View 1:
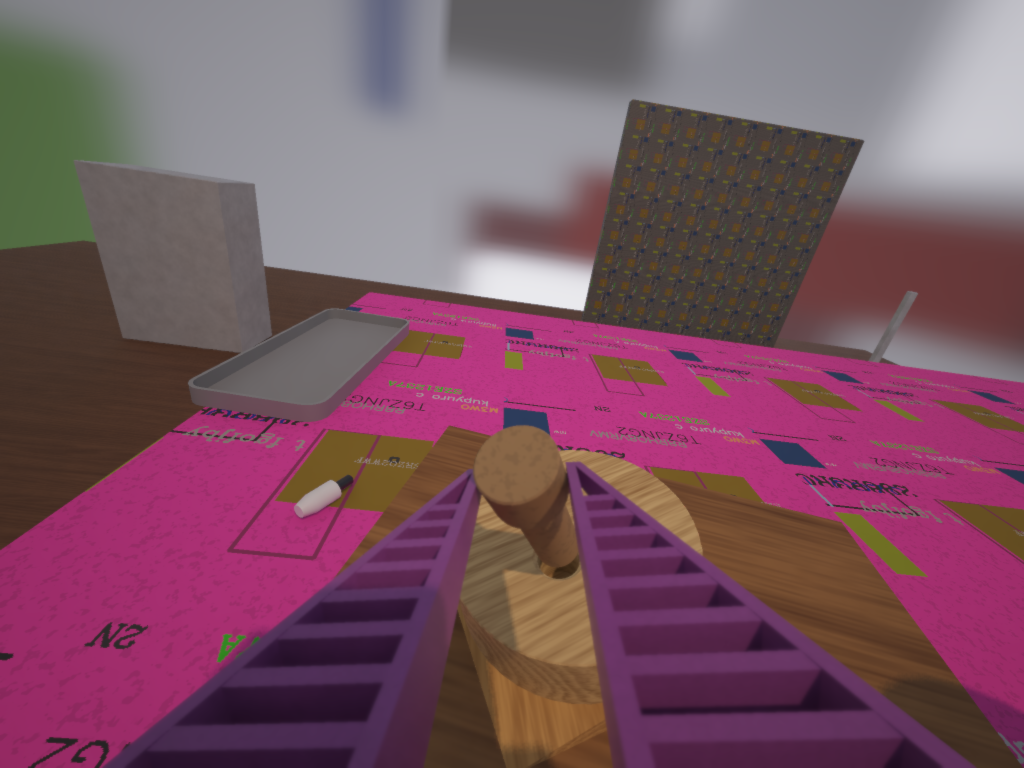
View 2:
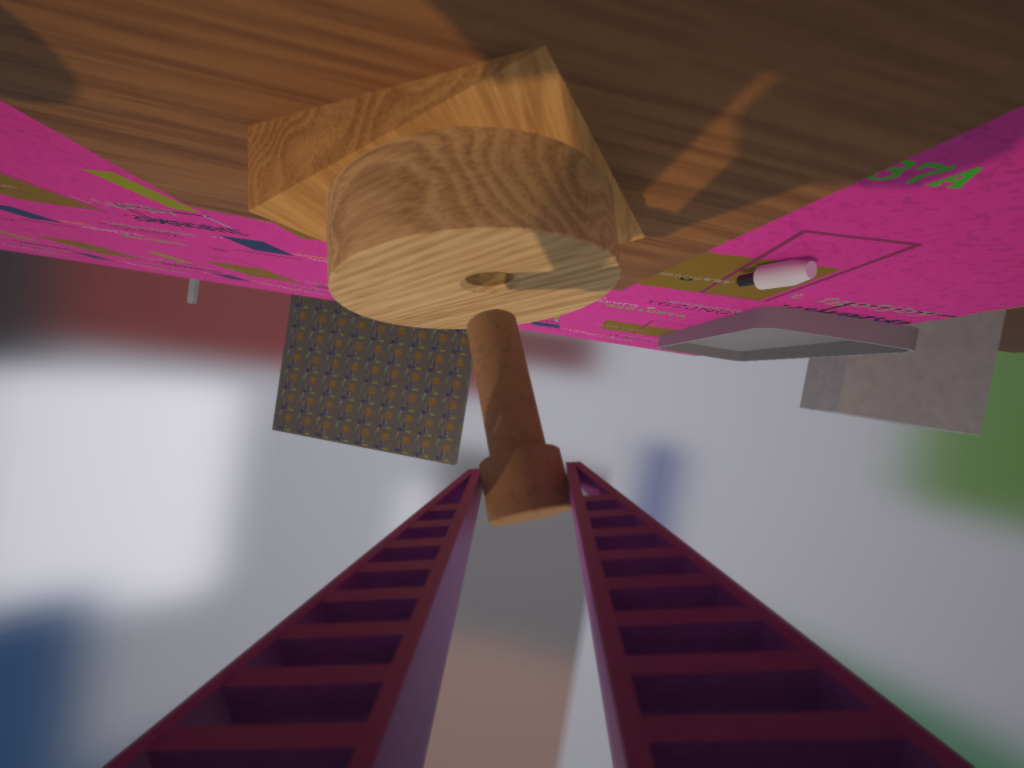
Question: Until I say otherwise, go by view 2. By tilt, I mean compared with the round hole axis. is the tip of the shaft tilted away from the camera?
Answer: yes
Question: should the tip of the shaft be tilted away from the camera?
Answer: no
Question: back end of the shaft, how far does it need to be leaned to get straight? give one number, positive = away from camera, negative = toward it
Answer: +18.2°
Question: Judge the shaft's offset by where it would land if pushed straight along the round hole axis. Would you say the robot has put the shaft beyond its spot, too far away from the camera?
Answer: No
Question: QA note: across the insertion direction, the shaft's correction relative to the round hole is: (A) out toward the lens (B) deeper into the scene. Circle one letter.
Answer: B
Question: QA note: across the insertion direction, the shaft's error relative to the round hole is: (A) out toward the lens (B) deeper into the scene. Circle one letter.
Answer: A
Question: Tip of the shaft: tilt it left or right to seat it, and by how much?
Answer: Right by 6.6°
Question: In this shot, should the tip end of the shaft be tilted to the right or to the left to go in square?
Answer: It should be tilted to the right.
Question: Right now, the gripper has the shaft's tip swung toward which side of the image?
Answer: Left
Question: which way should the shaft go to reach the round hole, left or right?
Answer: right
